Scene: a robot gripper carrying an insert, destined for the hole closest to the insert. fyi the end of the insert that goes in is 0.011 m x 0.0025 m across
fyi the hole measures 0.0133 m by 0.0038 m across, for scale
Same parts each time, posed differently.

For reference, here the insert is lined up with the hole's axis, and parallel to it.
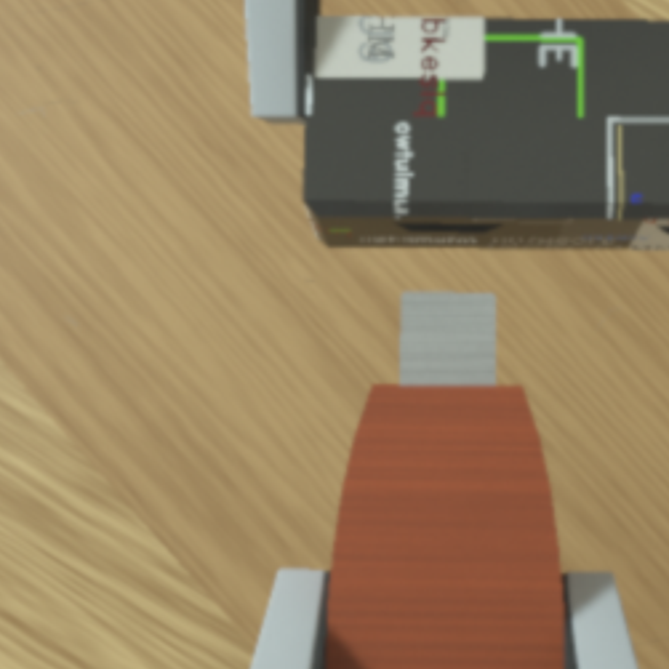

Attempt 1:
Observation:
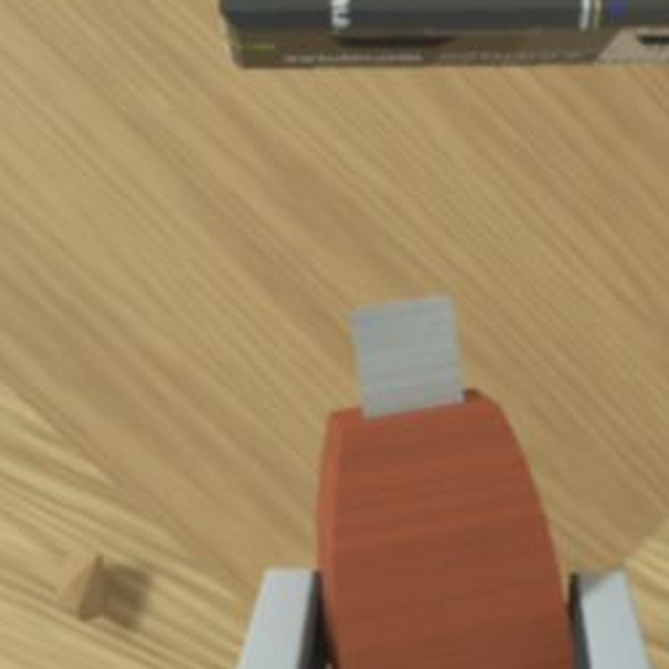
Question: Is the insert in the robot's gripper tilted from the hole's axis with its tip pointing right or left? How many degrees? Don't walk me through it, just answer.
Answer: 5° left

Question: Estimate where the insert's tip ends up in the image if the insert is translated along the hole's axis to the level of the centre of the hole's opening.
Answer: (387, 67)

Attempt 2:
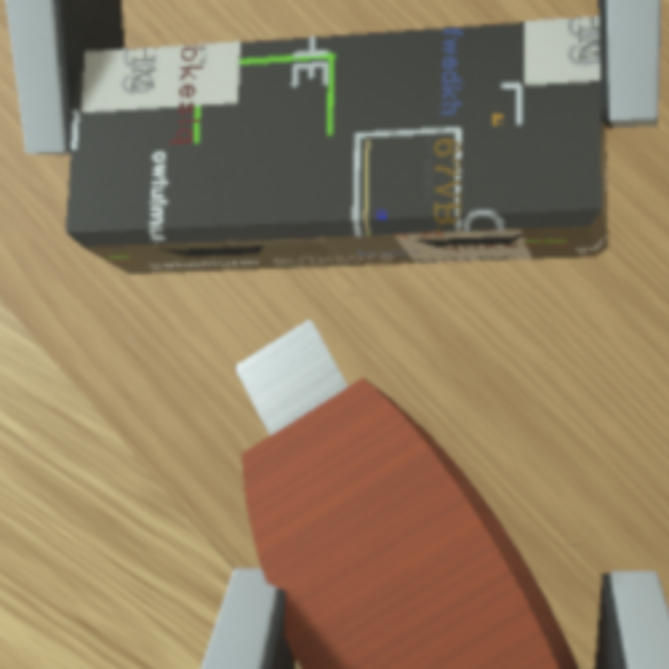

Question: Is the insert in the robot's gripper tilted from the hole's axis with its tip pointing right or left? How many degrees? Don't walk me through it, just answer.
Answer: 27° left

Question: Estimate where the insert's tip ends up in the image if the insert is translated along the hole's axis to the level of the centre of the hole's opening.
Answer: (279, 262)

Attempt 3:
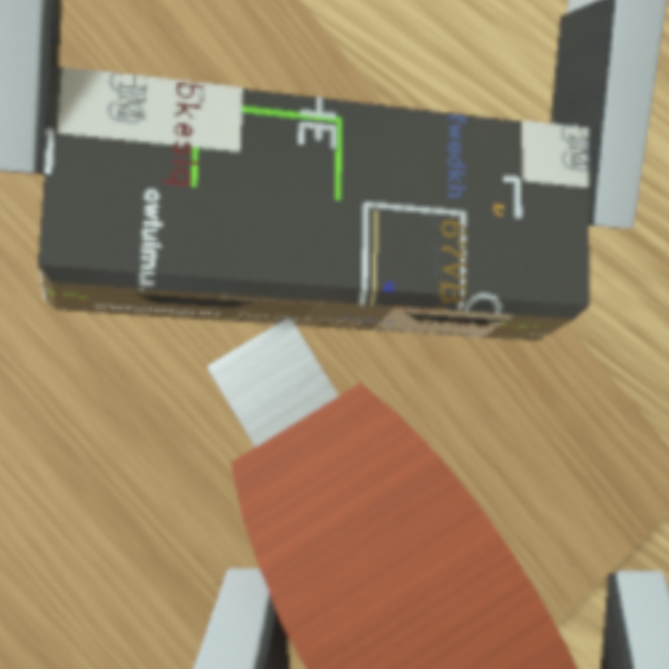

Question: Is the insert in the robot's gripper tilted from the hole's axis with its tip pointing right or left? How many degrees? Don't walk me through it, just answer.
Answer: 32° left

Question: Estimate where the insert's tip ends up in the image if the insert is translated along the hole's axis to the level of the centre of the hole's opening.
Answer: (251, 310)

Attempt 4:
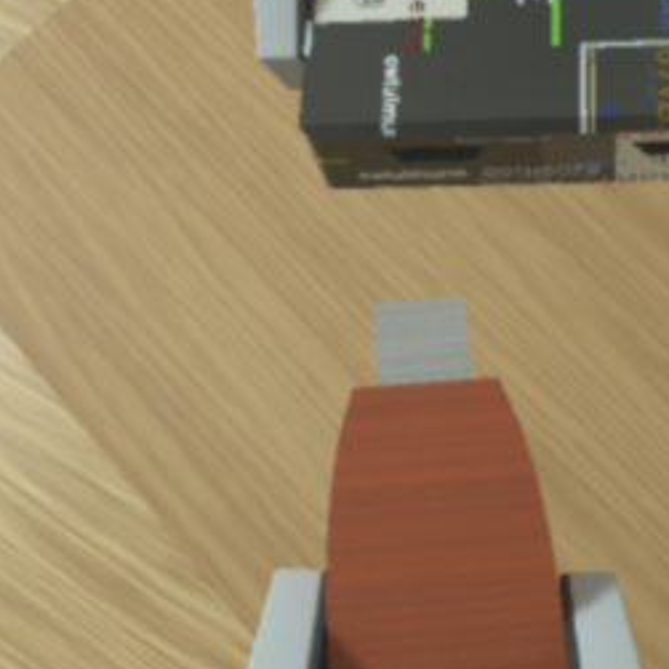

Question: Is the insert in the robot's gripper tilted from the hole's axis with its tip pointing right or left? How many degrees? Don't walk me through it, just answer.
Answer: 6° left

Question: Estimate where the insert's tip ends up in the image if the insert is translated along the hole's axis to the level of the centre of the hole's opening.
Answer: (424, 154)
